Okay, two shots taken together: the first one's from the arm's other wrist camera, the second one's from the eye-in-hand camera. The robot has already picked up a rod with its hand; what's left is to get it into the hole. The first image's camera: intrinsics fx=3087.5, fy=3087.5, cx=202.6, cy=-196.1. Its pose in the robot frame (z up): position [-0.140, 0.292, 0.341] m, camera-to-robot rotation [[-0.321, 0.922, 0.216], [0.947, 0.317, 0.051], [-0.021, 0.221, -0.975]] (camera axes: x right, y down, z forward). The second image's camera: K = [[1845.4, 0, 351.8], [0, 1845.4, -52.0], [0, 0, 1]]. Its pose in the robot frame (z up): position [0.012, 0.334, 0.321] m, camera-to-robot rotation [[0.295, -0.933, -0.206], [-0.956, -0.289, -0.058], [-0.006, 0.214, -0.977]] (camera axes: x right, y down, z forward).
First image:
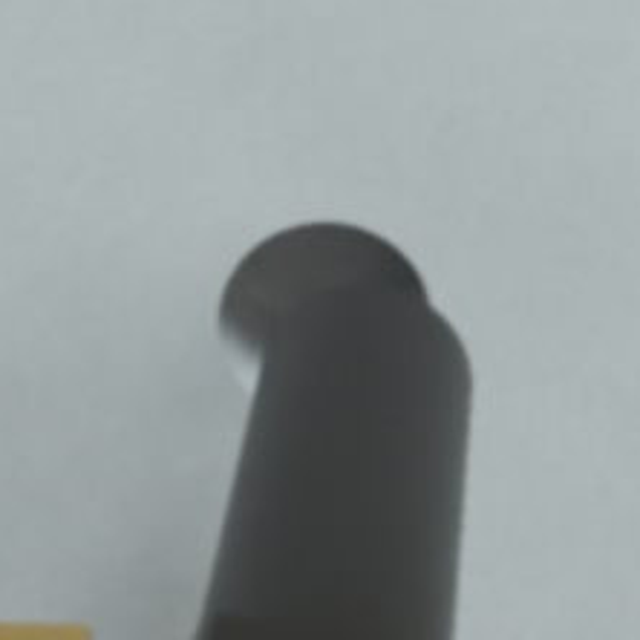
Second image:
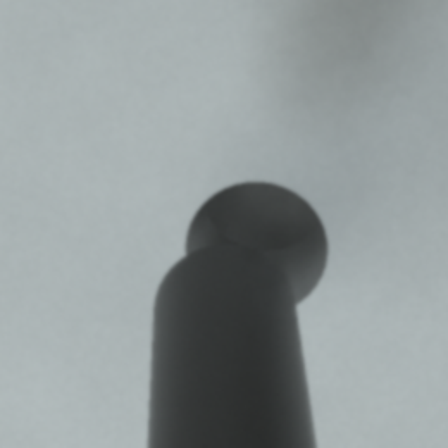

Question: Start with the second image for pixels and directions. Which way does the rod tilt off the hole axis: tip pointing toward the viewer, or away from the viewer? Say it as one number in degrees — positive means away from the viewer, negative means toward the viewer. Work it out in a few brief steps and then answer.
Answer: Tip at (224, 303)
20 mm back along its center line: (228, 389)
If it were straight, that would be at (208, 392)
The difference has a component of 5.0 px toward the viewer
At about 10.24 px/mm, that's 5.0 / 10.24 = 0.5 mm
Its back end leans asin(0.5 / 20) = 1° that way, so its tip points away from the viewer
Answer: 1
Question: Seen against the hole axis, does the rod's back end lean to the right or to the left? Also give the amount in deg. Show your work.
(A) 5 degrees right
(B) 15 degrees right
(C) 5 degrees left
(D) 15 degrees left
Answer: Tip at (224, 303)
20 mm back along its center line: (228, 389)
If it were straight, that would be at (208, 392)
The difference has a component of 20.0 px to the right
At about 11.08 px/mm, that's 20.0 / 11.08 = 1.8 mm
Its back end leans asin(1.8 / 20) = 5° that way, so its tip points to the left
Answer: A
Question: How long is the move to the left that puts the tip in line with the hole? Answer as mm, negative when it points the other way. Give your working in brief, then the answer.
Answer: Tip at (224, 303), hole at (256, 249)
Gap along the axis ≈ 11.2 mm
Pushed straight in, it lands at (232, 260)
Its miss has a component of 22.4 px to the left
Scale that way ≈ 9.37 px/mm
Offset = 22.4 / 9.37 = 2.4 mm
Answer: -2.4
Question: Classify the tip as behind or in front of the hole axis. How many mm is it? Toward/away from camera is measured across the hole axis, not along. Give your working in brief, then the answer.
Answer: The second image: tip at (224, 303), hole at (256, 249)
The first image: tip at (368, 370), hole at (325, 323)
Let g be the gap along the axis, d the offset away from the second image's camera, and s the offset to the right in the second image
s ≈ -2.4 mm
In the second image it looks 5.8 mm out along the axis: 0.37 g + 0.93 d + 0.01 s = 5.8
In the first image it looks 3.2 mm out along the axis: 0.38 g - 0.9 d - 0.23 s = 3.2
Solving: g = 11.2 mm, d = 1.8 mm
Answer: behind, 1.8 mm
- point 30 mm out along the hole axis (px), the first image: (333, 510)
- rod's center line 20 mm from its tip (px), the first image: (347, 502)
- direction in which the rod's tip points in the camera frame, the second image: [-0.09, -0.20, 0.97]
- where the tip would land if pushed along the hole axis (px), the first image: (363, 307)
